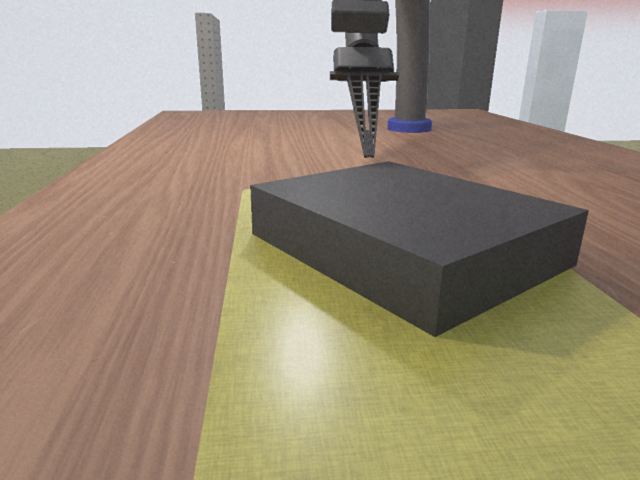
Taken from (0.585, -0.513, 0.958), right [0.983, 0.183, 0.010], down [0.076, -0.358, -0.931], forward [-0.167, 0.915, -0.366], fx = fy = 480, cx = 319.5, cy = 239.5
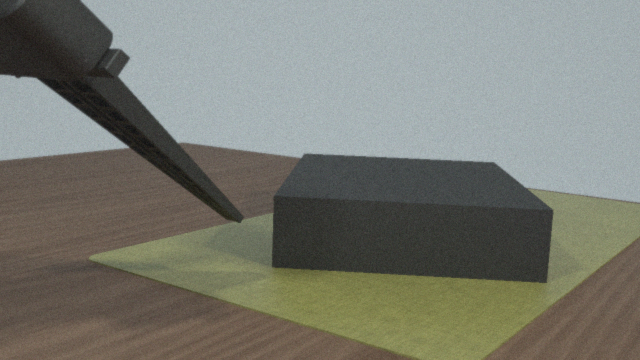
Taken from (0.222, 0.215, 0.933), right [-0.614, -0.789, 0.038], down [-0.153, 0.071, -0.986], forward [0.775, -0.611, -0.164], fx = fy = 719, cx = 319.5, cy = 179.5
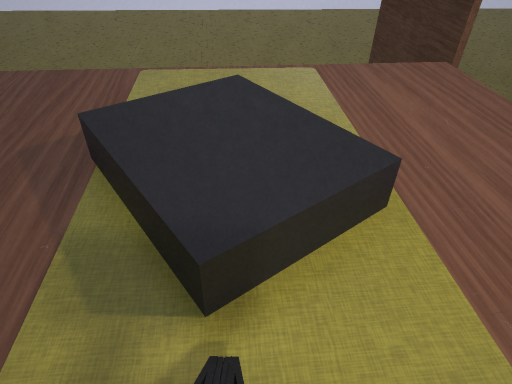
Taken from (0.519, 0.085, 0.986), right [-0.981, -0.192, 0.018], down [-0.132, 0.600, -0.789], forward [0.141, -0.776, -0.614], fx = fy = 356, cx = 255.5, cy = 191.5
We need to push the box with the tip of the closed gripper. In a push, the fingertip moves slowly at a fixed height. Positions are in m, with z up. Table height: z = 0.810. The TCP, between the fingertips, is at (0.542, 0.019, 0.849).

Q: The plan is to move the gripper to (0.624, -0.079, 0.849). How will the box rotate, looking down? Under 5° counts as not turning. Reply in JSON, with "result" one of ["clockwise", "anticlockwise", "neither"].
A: {"result": "neither"}

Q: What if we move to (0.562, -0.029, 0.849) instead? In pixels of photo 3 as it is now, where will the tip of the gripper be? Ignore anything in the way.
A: (211, 260)

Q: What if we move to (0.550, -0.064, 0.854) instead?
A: (249, 211)

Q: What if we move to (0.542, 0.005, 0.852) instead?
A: (232, 325)

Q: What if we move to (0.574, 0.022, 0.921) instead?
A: (98, 214)
